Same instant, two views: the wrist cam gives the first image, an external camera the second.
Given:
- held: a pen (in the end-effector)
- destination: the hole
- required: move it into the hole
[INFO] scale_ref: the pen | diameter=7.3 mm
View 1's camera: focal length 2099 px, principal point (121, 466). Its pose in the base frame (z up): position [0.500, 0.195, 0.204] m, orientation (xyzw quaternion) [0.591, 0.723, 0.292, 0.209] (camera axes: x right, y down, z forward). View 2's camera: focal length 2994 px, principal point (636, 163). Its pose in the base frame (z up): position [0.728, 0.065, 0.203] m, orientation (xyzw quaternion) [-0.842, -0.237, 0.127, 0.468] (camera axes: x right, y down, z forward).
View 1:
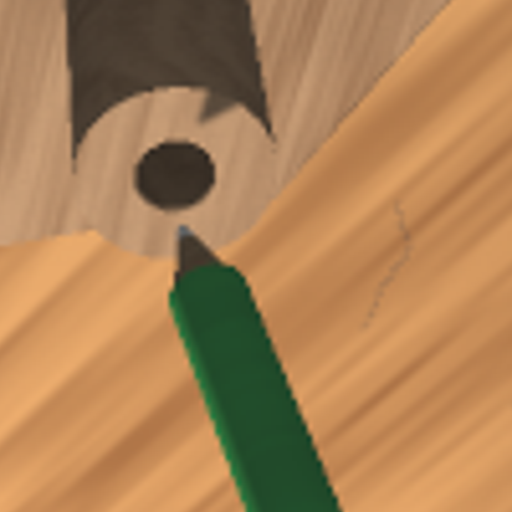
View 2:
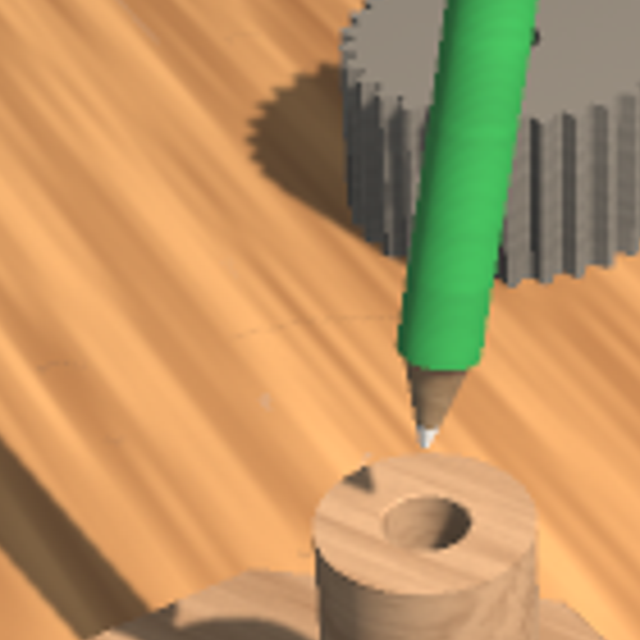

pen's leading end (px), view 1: (181, 227)
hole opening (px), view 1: (175, 176)
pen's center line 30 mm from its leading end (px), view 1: (273, 461)
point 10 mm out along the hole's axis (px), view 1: (182, 238)
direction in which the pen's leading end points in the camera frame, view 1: [-0.23, -0.72, 0.66]
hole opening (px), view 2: (425, 521)
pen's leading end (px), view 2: (424, 446)
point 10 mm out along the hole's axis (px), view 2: (422, 429)
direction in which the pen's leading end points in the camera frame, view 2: [-0.16, 0.91, 0.39]
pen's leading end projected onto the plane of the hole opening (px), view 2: (427, 521)
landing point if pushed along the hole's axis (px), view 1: (176, 177)

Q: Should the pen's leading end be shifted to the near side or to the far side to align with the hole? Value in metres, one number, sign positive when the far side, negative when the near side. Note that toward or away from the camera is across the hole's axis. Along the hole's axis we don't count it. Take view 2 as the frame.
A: 0.000

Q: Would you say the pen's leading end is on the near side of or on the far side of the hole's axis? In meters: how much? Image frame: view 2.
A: 0.000 m

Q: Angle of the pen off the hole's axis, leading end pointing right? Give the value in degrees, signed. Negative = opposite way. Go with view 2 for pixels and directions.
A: -9

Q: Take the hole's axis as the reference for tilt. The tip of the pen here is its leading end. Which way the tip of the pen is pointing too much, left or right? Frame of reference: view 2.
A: It points too much to the left.

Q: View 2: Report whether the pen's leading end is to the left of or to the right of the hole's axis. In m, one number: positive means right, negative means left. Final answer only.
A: 0.000

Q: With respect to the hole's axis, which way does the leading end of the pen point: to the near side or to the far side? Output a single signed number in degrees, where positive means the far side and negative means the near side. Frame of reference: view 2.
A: -8

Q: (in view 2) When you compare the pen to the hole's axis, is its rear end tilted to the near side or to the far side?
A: far side
